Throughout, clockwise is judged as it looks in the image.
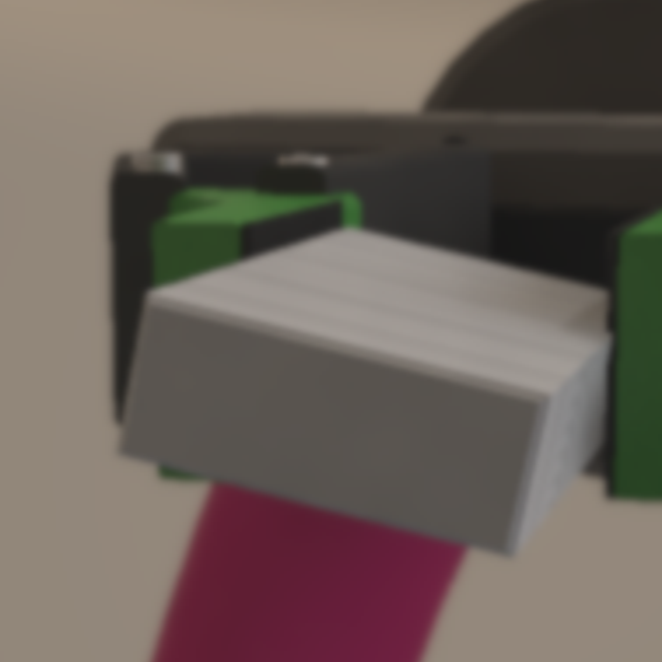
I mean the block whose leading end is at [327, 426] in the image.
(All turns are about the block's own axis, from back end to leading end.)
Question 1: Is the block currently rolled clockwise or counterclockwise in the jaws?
Clockwise
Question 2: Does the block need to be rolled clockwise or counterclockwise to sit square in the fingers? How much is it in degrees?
Counterclockwise, 12.2°
